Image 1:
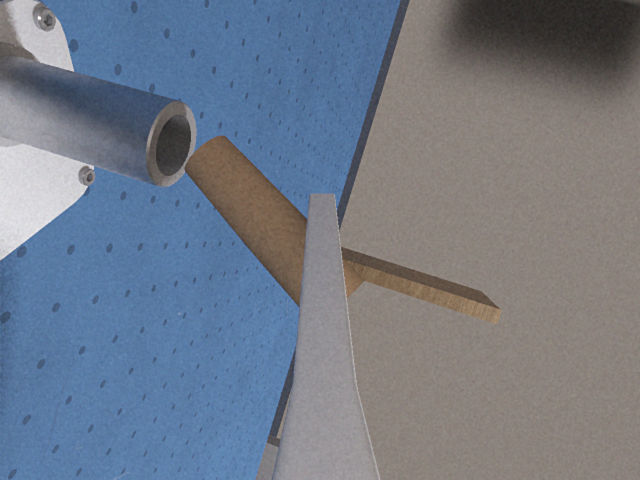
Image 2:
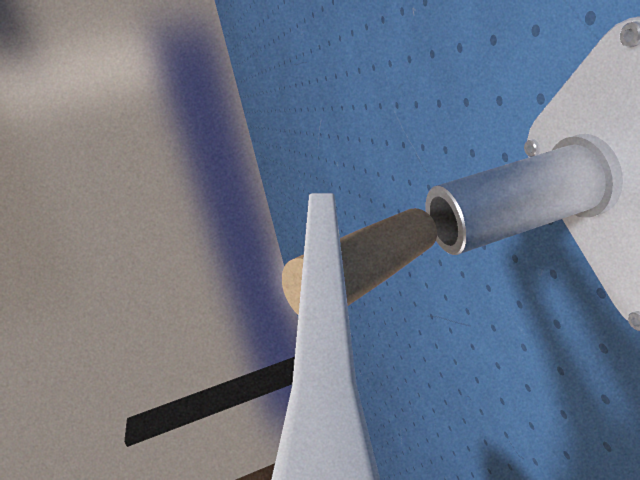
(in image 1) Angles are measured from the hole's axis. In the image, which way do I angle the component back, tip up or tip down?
Tip down
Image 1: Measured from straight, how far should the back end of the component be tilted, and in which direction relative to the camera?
3.4°, toward the camera
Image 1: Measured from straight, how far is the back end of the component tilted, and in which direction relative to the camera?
3.4°, away from the camera
